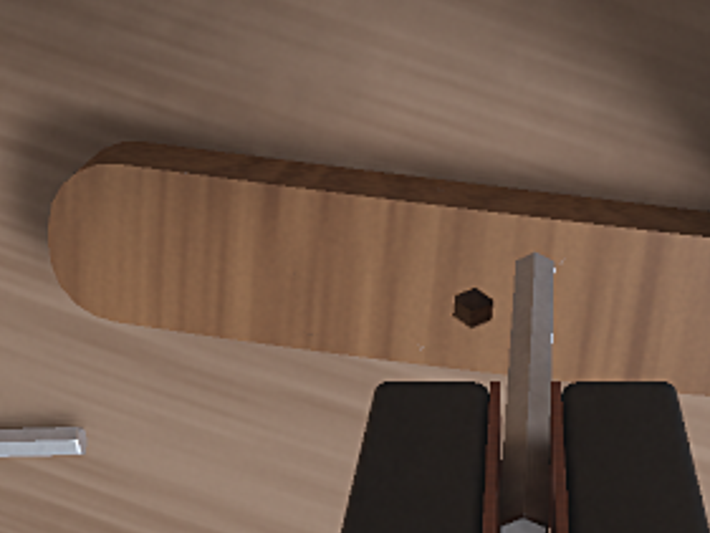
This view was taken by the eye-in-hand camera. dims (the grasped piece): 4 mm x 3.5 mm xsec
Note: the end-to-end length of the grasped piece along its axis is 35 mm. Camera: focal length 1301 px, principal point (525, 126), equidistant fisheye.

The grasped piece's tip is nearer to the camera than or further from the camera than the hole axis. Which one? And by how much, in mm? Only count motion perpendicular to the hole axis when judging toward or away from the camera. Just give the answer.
nearer, 13.3 mm

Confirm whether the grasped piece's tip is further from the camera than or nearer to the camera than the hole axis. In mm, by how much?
nearer, 13.3 mm

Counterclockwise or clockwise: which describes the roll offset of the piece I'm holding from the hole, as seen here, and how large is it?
Counterclockwise, 7°.

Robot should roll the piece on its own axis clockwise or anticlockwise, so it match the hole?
clockwise

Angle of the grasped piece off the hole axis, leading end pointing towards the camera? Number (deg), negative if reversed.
10

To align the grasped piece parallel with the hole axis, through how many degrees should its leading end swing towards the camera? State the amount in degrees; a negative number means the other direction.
-10
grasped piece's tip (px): (534, 269)
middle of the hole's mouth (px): (472, 308)
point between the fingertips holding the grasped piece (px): (525, 462)
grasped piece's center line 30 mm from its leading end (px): (525, 487)
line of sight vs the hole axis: 23°
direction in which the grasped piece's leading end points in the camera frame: [0.03, -0.43, 0.90]
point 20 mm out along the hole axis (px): (464, 389)
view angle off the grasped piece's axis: 32°
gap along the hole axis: 21.7 mm
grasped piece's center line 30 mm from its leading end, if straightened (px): (537, 424)
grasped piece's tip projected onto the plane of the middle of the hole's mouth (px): (533, 195)
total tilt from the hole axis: 10°
